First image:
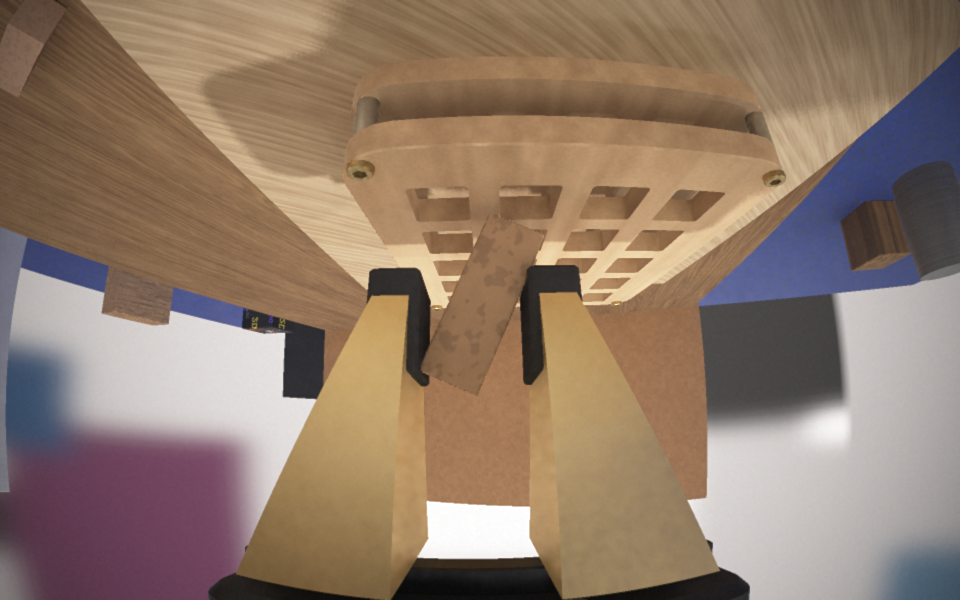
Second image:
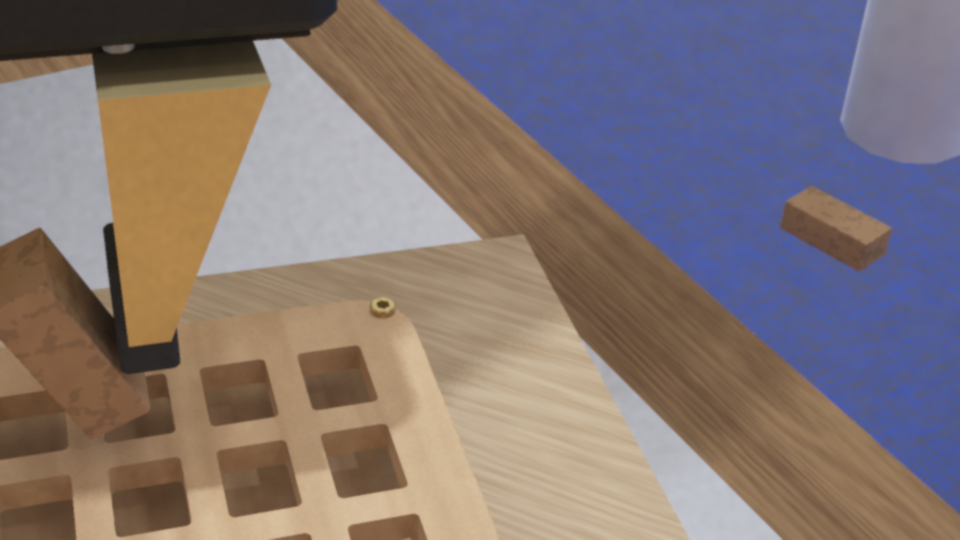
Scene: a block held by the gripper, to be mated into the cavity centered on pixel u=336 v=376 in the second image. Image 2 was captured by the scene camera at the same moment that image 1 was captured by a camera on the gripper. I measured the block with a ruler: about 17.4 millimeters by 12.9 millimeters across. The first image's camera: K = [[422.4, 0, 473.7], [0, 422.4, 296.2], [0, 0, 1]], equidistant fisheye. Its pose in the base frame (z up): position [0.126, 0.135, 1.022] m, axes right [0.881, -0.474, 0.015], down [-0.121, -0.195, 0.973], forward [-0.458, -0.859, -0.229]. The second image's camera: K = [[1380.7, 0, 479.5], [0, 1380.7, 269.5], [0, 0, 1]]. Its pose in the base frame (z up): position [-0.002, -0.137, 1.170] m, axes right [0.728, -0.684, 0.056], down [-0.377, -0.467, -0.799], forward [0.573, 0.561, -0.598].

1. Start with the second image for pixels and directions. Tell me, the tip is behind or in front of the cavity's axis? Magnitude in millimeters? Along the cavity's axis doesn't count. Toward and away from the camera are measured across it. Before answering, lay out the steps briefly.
The second image: tip at (116,395), cavity at (336,376)
The first image: tip at (514,237), cavity at (687,206)
Let g be the gap along the axis, d the offset away from the second image's camera, and s the offset to the right in the second image
s ≈ -43.4 mm
In the second image it looks -2.8 mm out along the axis: 0.75 g + 0.66 d + 0.07 s = -2.8
In the first image it looks -1.0 mm out along the axis: 0.92 g - 0.31 d + 0.23 s = -1.0
Solving: g = 7.1 mm, d = -7.8 mm
=> In front, 7.8 mm
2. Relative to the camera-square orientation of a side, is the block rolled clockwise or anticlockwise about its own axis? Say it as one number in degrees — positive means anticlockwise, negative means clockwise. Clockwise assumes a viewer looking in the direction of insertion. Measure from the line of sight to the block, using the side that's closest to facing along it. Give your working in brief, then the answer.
Across its tip, its midline runs from (86,409) to (146,380)
Square to the camera, that would run from (89,416) to (143,373)
So it's rolled about 21° clockwise
=> -21
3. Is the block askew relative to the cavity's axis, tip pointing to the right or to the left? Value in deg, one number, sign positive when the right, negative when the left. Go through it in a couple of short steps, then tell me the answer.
Tip at (116,395)
30 mm back along its center line: (30,294)
If it were straight, that would be at (99,271)
The difference has a component of 70.9 px to the left
At about 5.78 px/mm, that's 70.9 / 5.78 = 12.3 mm
Its rear end leans asin(12.3 / 30) = 24° that way, so its tip points to the right
=> +24
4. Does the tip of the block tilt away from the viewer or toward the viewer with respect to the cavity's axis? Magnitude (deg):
Away, 4 deg
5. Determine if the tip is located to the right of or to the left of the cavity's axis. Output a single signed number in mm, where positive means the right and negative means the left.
-43.4
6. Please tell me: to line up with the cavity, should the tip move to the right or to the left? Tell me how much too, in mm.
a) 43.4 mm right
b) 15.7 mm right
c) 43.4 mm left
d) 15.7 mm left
a
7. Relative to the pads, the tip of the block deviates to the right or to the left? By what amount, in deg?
Right, 24 deg
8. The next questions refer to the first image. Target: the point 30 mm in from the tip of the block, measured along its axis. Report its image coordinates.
(461,356)
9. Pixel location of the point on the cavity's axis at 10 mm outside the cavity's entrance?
(694,244)
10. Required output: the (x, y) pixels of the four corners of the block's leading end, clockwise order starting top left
(489,212), (545,234), (535,258), (488,239)
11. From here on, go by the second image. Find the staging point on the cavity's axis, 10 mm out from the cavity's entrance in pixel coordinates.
(336,339)
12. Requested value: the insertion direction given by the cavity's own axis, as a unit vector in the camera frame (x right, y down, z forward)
[-0.06, 0.80, 0.60]
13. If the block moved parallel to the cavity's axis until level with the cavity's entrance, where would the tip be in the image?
(120,421)
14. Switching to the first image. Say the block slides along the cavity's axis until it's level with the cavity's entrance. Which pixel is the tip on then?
(512,210)
